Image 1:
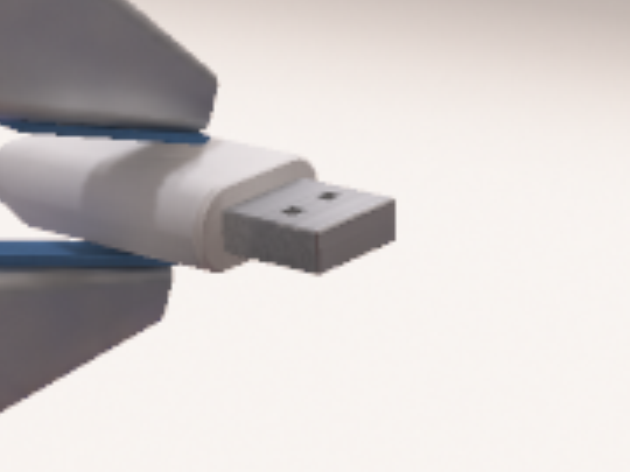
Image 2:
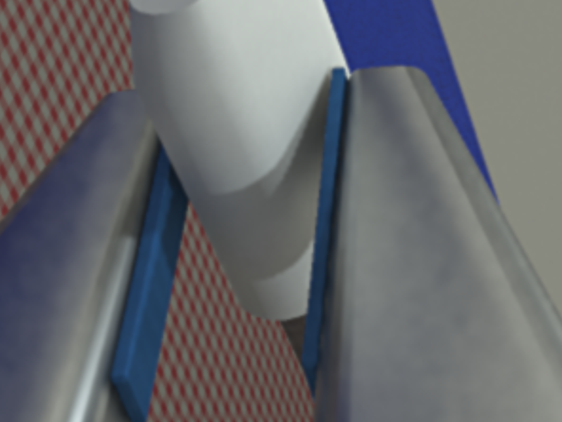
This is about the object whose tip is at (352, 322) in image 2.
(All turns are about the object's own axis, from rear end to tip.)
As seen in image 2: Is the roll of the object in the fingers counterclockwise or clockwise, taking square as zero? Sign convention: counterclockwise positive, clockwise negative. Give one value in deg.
-18

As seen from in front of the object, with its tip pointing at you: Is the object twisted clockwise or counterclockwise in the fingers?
counterclockwise

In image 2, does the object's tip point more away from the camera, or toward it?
away
